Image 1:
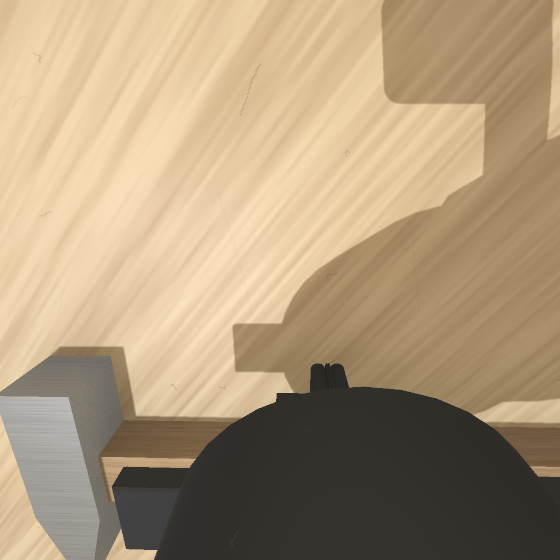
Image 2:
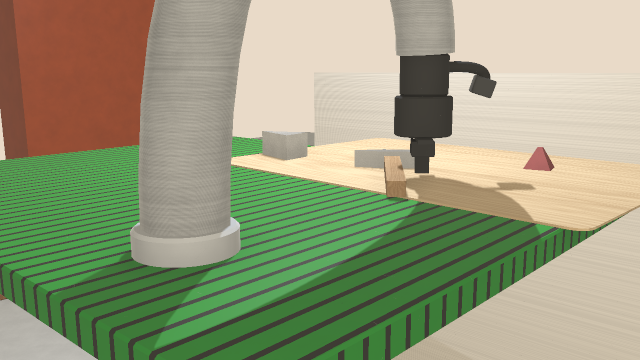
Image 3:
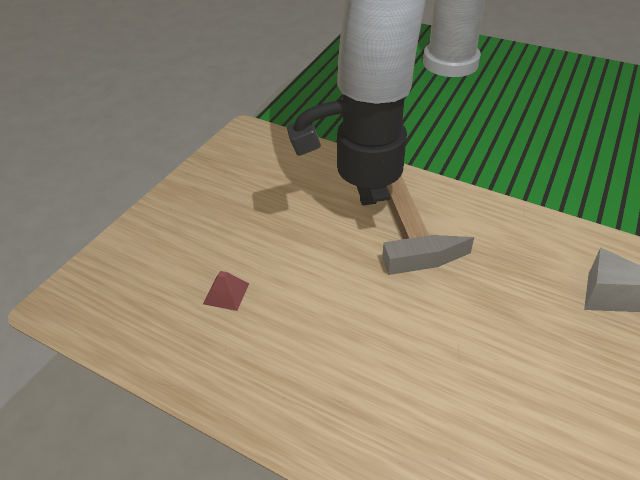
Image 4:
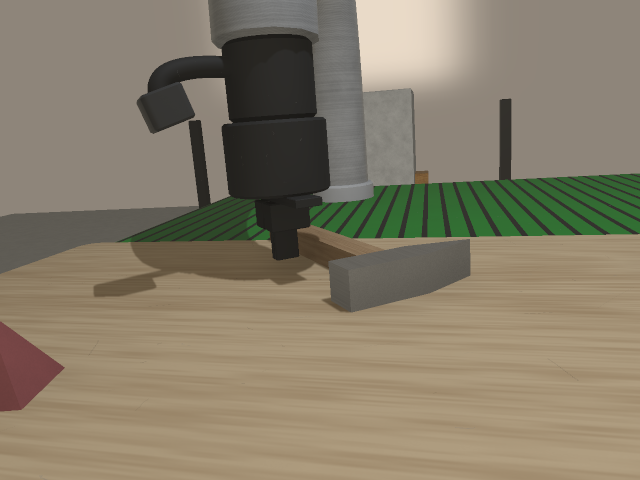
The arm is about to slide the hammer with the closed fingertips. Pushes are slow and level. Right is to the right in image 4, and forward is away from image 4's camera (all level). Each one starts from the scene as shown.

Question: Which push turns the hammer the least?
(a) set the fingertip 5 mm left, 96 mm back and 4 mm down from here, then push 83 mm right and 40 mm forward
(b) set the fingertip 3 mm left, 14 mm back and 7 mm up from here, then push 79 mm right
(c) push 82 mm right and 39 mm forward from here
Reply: (a)
